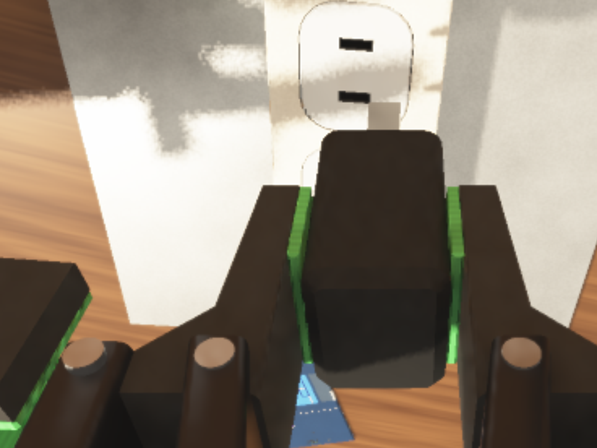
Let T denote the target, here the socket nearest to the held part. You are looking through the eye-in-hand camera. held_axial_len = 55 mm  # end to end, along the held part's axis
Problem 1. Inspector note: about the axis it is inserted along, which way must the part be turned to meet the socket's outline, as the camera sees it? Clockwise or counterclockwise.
clockwise
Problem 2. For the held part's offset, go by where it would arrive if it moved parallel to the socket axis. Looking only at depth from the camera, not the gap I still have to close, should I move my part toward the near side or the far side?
Toward the near side.
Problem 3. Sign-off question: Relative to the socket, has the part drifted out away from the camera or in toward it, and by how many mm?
Out away from the camera, 3.0 mm
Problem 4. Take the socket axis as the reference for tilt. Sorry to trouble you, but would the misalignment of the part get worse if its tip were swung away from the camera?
No
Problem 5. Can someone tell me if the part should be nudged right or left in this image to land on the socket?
It should be nudged left.
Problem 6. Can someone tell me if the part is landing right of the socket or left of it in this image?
It's landing right of it.
